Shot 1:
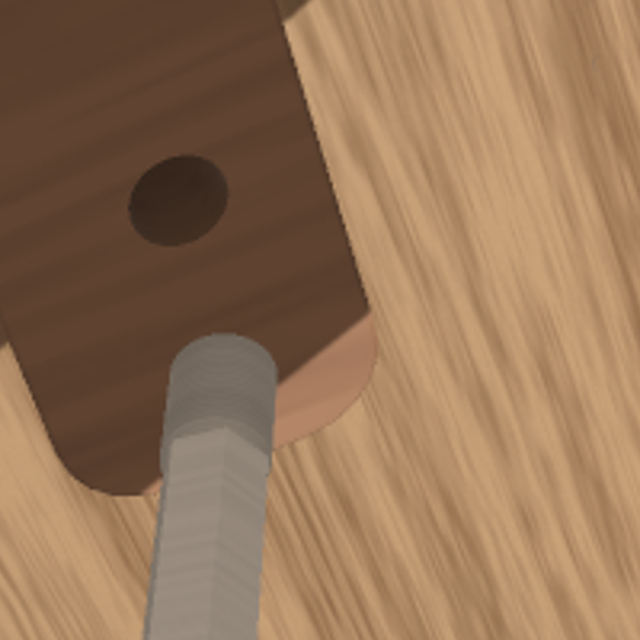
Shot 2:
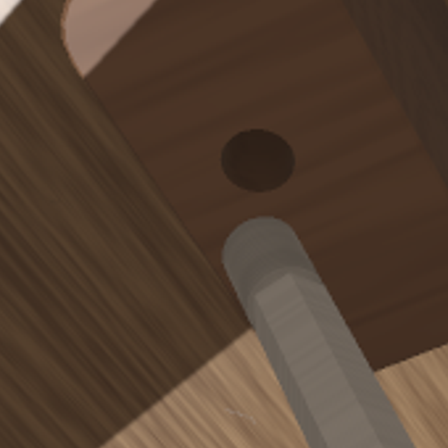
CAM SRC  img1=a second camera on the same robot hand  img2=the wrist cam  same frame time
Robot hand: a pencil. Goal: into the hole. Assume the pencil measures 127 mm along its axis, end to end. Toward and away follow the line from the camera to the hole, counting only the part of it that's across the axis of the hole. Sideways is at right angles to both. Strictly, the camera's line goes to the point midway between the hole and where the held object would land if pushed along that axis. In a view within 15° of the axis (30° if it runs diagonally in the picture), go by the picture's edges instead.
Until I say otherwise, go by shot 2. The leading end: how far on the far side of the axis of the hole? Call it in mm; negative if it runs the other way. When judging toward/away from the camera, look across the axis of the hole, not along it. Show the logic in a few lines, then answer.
Shot 2: leading end at (258,247), hole at (257,161)
Shot 1: leading end at (223,369), hole at (178,201)
Let g be the gap along the axis, d the offset away from shot 2's camera, and s the offset to the right in shot 2
s ≈ 0.9 mm
In shot 2 it looks 8.6 mm out along the axis: 0.54 g + 0.84 d = 8.6
In shot 1 it looks 12.9 mm out along the axis: 0.49 g - 0.65 d - 0.57 s = 12.9
Solving: g = 22.1 mm, d = -4.0 mm
So: -4.0
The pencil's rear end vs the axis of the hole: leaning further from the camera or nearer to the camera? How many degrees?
nearer, 9°
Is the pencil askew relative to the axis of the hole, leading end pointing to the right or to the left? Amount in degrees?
left, 16°
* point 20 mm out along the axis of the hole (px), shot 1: (242,312)
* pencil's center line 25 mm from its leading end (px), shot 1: (204,578)
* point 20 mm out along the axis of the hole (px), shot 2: (248,265)
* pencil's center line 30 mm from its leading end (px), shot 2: (339,405)
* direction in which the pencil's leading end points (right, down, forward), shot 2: [-0.28, -0.46, 0.84]
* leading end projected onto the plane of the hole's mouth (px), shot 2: (268,132)
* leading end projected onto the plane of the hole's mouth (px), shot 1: (155,241)
